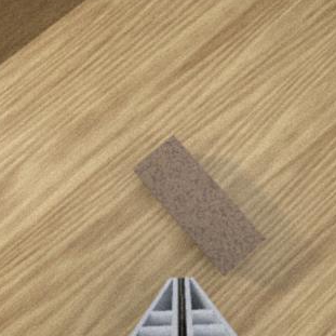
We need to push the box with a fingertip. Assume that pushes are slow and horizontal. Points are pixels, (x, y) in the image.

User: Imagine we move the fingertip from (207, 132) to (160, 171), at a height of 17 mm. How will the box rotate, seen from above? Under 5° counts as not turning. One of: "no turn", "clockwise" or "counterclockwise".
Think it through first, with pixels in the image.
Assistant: In the image, it goes mostly left.
The center of mass is at (196, 205).
The push's line passes above the center of mass.
Pushing left, above the center of mass, turns it counterclockwise.
Answer: counterclockwise
